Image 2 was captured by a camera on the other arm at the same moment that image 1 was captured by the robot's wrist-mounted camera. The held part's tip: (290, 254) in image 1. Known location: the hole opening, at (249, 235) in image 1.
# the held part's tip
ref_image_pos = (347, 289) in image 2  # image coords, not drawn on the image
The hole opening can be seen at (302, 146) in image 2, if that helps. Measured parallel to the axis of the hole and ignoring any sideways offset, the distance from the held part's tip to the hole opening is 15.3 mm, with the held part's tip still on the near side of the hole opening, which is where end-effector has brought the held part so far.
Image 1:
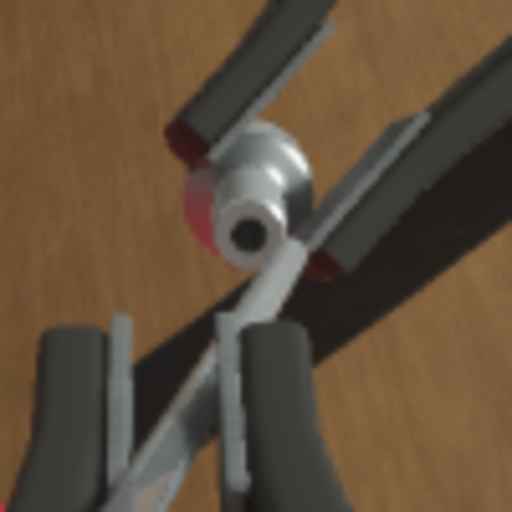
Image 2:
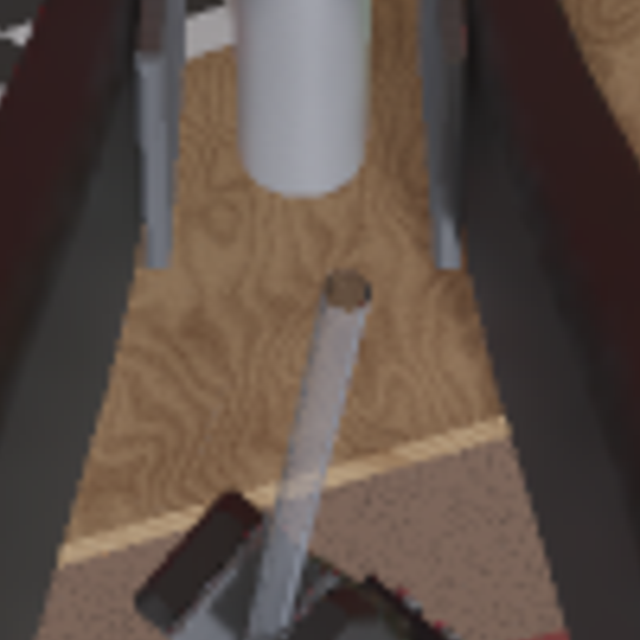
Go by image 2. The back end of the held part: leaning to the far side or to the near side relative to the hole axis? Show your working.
Tip at (347, 289)
50 mm back along its center line: (291, 523)
If it were straight, that would be at (340, 567)
The difference has a component of 41.1 px to the far side
At about 9.25 px/mm, that's 41.1 / 9.25 = 4.4 mm
Its back end leans asin(4.4 / 50) = 5° that way, so its tip points to the near side
Final answer: far side
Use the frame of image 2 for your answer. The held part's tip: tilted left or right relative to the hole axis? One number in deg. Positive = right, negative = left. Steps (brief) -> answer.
Tip at (347, 289)
50 mm back along its center line: (291, 523)
If it were straight, that would be at (340, 567)
The difference has a component of 49.0 px left
At about 10.1 px/mm, that's 49.0 / 10.1 = 4.9 mm
Its back end leans asin(4.9 / 50) = 6° that way, so its tip points right
Final answer: +6
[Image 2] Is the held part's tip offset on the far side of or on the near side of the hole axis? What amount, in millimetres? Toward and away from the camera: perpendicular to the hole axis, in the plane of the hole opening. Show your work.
Tip at (347, 289), hole at (302, 146)
Gap along the axis ≈ 15.3 mm
Pushed straight in, it lands at (349, 183)
Its miss has a component of 36.5 px to the near side
Scale that way ≈ 10.3 px/mm
Offset = 36.5 / 10.3 = 3.5 mm
Final answer: 3.5 mm to the near side
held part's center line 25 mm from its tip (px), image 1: (267, 292)
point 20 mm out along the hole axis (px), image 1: (250, 261)
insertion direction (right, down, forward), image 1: [-0.01, -0.23, 0.97]
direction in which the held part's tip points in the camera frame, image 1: [0.12, -0.22, 0.97]
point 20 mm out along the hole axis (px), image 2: (302, 283)
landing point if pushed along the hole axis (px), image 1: (288, 234)
